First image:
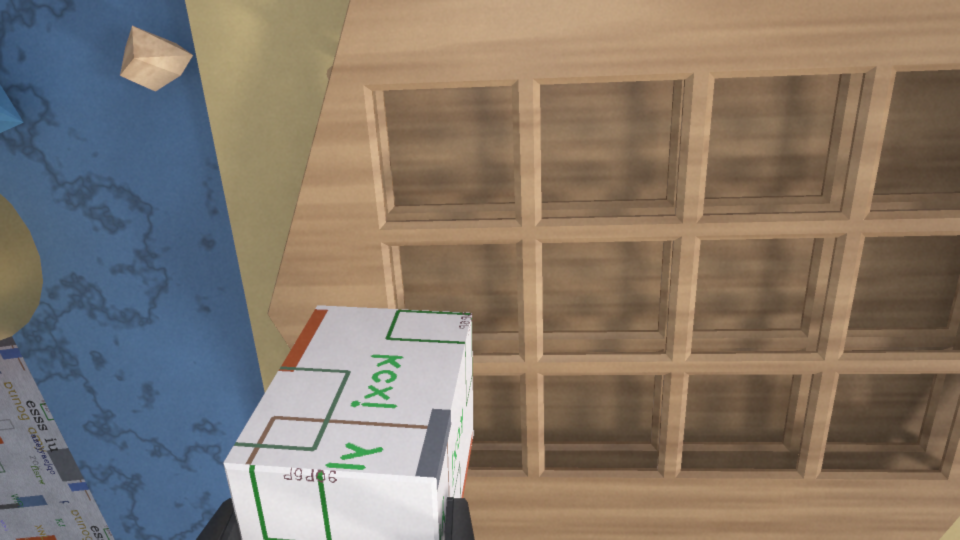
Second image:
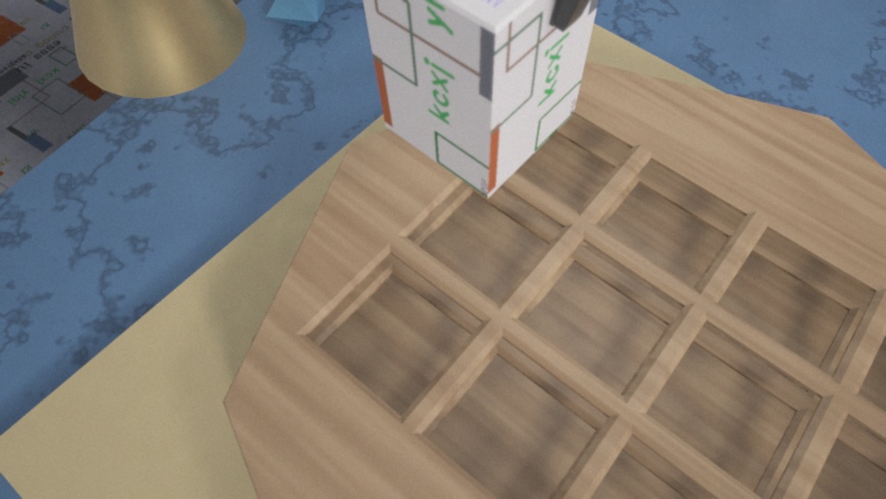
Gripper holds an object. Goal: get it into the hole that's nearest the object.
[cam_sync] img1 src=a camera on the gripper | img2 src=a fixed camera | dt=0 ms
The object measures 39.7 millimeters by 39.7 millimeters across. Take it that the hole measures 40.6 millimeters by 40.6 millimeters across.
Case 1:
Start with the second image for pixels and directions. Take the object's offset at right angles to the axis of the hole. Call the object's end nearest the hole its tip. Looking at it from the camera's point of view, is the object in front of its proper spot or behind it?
behind

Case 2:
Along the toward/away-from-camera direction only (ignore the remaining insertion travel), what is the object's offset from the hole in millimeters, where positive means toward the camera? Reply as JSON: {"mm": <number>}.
{"mm": -8.1}

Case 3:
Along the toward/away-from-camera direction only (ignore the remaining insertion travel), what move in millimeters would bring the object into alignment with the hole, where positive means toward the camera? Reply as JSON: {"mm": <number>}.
{"mm": 8.1}

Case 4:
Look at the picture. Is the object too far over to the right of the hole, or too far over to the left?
left

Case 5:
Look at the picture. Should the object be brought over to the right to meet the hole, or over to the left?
right

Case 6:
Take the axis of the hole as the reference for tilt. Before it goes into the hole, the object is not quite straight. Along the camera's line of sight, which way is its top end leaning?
Toward the camera

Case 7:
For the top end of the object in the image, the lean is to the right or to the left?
left

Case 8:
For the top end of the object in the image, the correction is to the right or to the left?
right

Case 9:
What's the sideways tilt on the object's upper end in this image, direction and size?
Left, 4°

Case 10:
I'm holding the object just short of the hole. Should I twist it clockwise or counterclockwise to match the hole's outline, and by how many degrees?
Counterclockwise, 3 degrees.
